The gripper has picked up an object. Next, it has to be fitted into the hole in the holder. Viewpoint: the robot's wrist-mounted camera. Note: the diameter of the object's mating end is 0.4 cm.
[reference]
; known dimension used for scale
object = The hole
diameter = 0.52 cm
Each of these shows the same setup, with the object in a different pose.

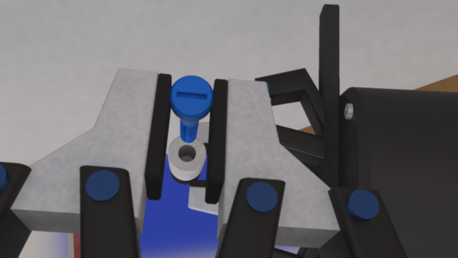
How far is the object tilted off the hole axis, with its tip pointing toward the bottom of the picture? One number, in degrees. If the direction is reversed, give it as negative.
0
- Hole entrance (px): x=187, y=153

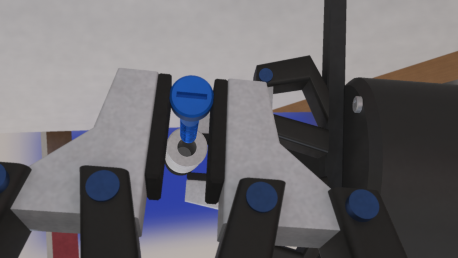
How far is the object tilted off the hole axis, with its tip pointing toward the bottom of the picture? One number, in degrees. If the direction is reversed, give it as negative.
+4
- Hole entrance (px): x=187, y=147
